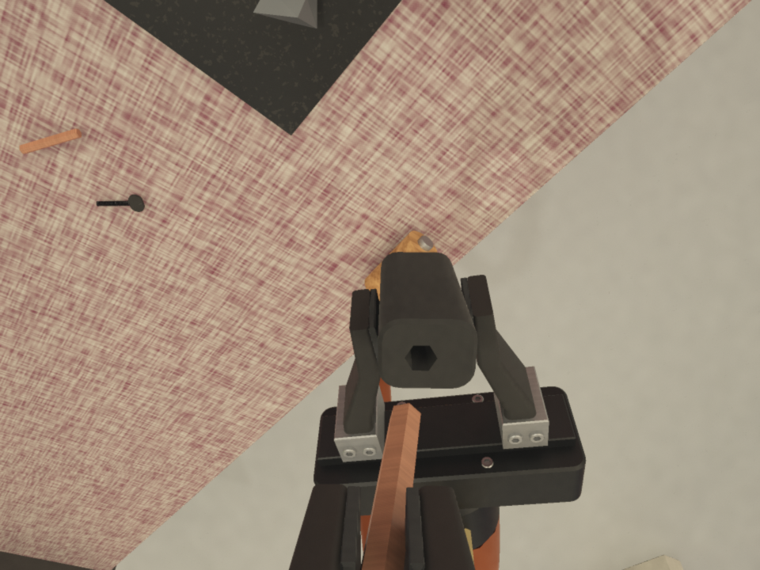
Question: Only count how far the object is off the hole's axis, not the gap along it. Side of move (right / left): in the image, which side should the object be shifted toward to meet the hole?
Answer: Right
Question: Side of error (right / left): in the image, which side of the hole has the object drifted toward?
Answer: Left
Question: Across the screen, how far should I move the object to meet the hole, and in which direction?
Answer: 5.4 mm to the right
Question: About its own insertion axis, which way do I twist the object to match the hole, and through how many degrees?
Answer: Clockwise, through 17 degrees.
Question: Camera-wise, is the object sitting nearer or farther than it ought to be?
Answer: farther
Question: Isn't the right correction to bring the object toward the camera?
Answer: Yes
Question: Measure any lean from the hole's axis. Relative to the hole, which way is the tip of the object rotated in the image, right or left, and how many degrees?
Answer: Right, 7 degrees
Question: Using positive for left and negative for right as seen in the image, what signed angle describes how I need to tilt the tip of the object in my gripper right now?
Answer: 7°
